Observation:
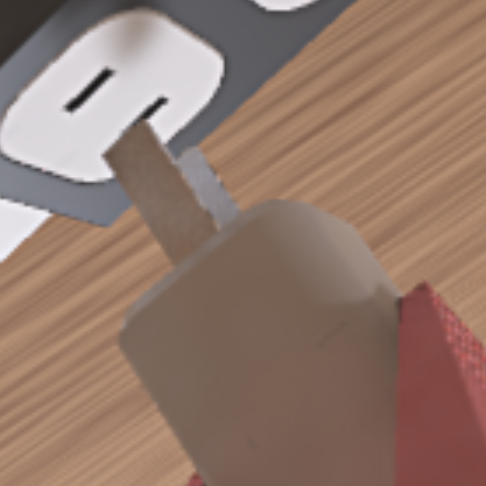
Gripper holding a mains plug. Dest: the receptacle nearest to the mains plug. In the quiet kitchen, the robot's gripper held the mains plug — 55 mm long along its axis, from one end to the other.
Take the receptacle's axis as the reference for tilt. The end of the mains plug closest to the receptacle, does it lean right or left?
It leans right.
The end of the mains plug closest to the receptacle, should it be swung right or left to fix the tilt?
It should be swung left.
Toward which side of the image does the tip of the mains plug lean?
Right
